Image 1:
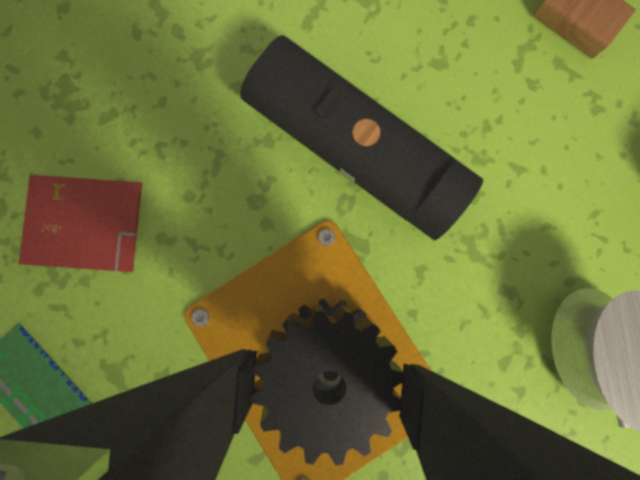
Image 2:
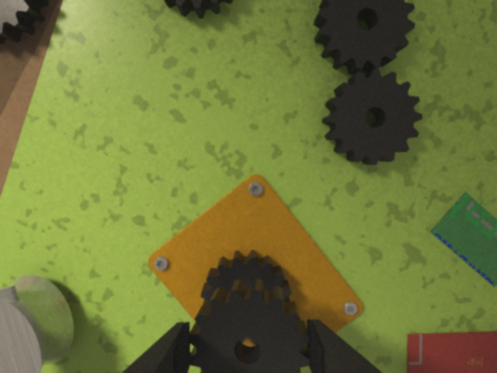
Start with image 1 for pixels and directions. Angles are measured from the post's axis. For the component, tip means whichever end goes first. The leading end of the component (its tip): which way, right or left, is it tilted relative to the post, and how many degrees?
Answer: Left, 4°
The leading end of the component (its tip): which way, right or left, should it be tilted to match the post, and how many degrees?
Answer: Right, 4°
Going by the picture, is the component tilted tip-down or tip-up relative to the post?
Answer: tip-up
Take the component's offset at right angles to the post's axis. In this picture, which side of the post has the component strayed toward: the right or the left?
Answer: It has strayed toward the left.
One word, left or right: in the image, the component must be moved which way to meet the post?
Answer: right
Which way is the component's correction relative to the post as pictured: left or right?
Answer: Right
